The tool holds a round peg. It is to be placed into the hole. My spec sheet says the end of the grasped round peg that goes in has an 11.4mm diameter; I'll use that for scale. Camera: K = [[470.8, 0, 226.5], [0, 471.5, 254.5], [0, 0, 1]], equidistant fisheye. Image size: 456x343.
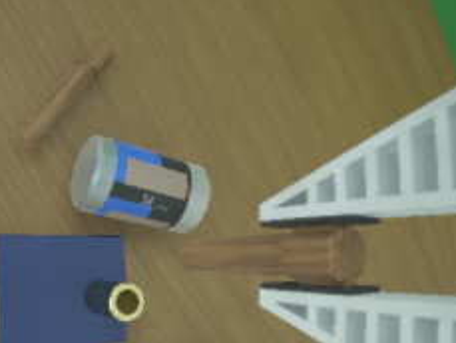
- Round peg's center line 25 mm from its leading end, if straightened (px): [235, 254]
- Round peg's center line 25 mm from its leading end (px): [235, 254]
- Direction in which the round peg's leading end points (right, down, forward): [-0.61, 0.00, 0.79]
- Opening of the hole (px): [127, 302]
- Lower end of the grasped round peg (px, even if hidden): [191, 254]
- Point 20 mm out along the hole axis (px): [148, 306]
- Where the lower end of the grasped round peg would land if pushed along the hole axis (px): [130, 254]
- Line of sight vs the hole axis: 26°
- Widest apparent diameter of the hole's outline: 26 px
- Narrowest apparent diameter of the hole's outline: 23 px
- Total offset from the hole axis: 21 mm
